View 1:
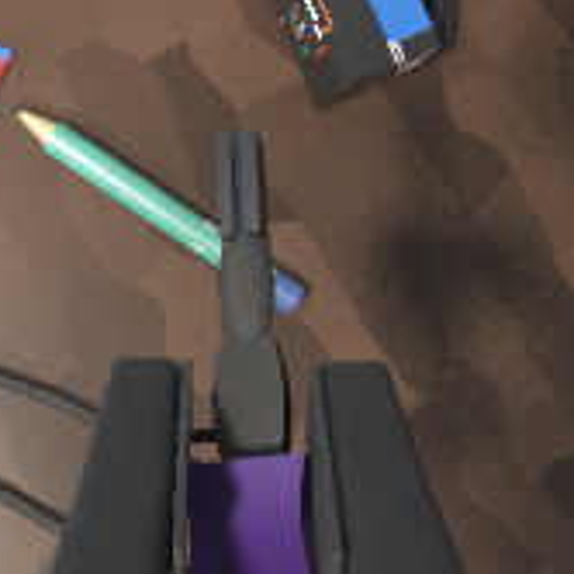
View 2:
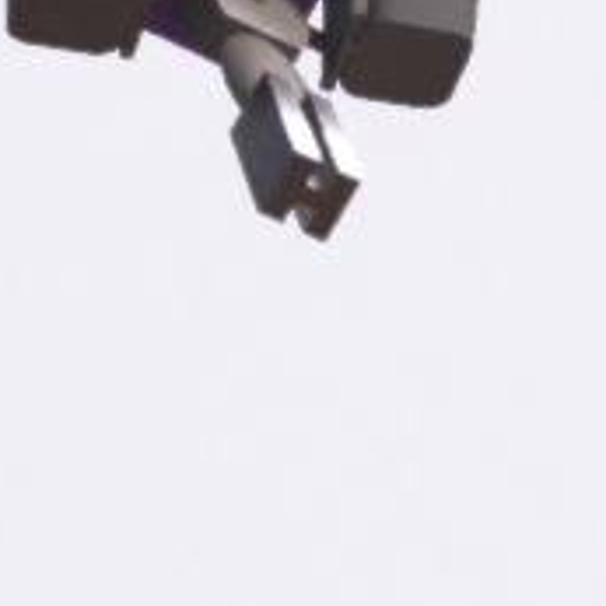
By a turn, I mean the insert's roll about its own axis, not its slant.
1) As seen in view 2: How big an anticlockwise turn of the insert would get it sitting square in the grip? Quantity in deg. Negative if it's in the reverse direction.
17
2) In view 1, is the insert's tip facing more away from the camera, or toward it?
Away
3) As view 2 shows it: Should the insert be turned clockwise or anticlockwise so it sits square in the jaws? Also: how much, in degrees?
Anticlockwise, 17°
